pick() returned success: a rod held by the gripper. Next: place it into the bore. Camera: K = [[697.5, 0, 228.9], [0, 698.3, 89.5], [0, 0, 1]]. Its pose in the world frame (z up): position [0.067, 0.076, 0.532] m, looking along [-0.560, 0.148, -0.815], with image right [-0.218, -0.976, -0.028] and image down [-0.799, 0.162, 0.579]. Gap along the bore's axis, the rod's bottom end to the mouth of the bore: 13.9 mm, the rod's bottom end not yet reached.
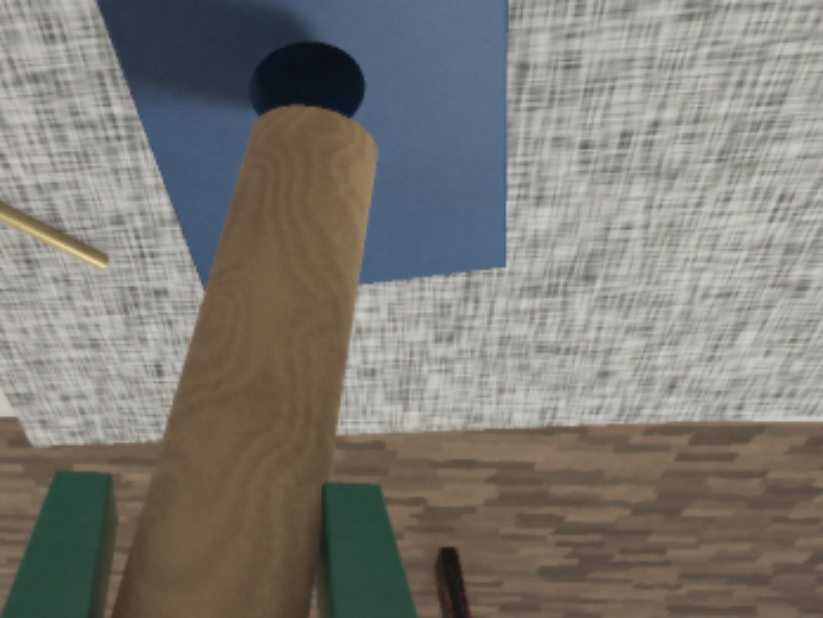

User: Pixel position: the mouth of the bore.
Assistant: [306, 90]
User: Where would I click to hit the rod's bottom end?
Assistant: [313, 146]
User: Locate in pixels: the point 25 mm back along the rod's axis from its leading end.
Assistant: [277, 309]
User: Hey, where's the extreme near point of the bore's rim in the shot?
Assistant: [301, 42]
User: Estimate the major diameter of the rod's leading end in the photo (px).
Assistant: 128
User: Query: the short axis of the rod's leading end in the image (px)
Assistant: 72
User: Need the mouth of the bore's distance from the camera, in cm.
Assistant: 11.3 cm
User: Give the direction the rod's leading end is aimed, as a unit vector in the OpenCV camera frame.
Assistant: [0.25, -0.76, 0.60]
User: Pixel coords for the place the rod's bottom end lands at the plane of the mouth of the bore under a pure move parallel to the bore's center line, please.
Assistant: [307, 90]
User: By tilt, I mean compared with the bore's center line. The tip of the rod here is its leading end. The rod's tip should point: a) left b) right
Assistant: a
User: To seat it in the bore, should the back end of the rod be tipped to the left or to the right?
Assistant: right
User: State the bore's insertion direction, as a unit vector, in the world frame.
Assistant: [0.00, 0.00, -1.00]
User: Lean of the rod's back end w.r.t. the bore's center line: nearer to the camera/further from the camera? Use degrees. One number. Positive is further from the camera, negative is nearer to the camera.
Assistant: 13.8
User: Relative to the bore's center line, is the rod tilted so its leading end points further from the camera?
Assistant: No
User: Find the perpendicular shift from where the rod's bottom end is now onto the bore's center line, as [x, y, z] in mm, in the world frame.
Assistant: [-0.1, 0.0, 0.0]
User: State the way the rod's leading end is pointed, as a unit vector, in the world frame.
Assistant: [0.21, -0.28, -0.94]
